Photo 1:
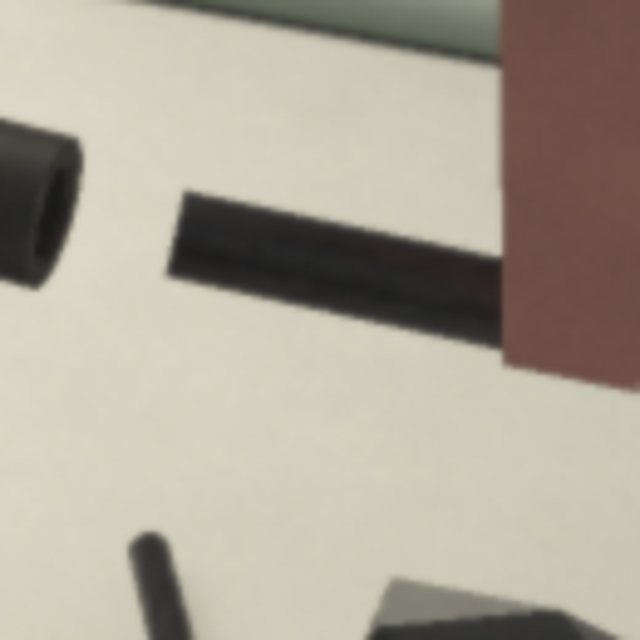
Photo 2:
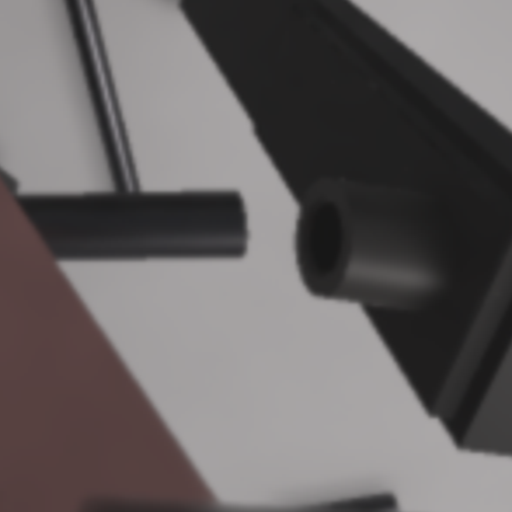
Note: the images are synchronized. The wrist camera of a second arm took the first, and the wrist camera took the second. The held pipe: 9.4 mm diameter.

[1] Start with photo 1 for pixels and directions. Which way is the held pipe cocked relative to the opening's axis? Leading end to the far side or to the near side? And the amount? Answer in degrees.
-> 12 deg to the near side
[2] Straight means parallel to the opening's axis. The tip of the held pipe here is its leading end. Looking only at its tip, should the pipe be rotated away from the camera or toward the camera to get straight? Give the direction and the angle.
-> Away from the camera, 12°
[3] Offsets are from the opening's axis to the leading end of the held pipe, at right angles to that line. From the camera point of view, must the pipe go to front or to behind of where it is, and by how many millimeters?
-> To behind, 1.6 mm
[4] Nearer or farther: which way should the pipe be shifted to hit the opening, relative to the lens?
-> Farther
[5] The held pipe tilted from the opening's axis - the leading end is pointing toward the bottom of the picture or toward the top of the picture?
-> Down
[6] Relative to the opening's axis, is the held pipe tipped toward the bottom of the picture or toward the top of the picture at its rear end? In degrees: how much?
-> 3 deg up
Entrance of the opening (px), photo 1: x=55, y=213
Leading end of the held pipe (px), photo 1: x=174, y=233
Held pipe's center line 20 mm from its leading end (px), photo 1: x=368, y=275
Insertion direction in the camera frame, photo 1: [-0.90, -0.26, 0.35]
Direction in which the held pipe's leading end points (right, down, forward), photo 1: [-0.96, -0.22, 0.16]
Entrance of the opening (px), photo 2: x=321, y=236
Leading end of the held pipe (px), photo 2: x=238, y=223
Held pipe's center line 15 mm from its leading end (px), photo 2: x=131, y=225
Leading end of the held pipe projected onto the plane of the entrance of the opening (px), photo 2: x=328, y=237
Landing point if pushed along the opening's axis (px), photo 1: x=54, y=202
